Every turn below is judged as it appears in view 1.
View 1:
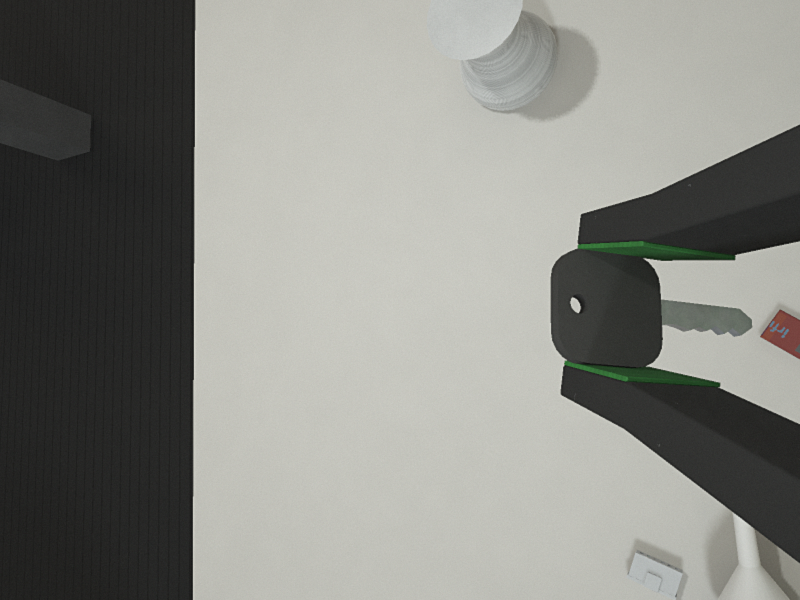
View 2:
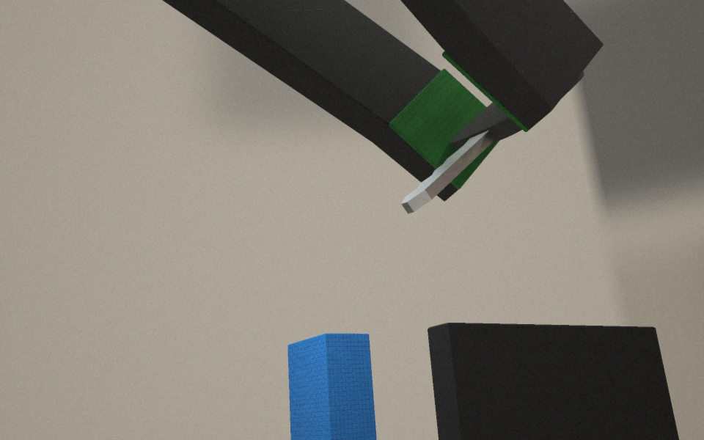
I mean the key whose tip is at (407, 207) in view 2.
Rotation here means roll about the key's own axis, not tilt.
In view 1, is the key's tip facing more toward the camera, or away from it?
away
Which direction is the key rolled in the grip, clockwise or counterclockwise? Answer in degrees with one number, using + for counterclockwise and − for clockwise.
14
